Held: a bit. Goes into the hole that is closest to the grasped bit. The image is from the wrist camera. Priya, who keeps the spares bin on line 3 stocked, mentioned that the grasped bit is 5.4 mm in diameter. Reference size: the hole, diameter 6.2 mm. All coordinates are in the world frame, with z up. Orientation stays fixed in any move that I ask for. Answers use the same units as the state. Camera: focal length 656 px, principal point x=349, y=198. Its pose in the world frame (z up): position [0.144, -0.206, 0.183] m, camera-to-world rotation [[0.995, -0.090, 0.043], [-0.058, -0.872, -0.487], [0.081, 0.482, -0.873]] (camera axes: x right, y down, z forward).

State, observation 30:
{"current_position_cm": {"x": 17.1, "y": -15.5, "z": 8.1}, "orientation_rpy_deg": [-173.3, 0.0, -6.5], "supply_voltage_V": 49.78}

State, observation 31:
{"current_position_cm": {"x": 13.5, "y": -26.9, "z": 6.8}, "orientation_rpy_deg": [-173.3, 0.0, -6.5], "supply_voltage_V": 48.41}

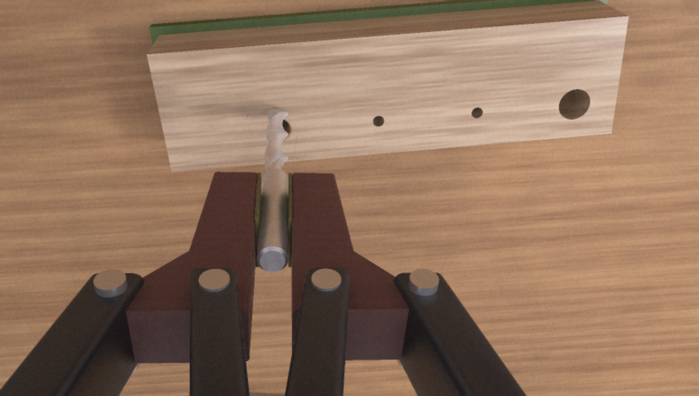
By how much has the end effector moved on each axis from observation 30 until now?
{"x": -3.6, "y": -11.4, "z": -1.3}
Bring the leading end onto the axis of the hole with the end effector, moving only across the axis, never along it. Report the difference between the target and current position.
{"x": 0.0, "y": -0.5, "z": 0.0}
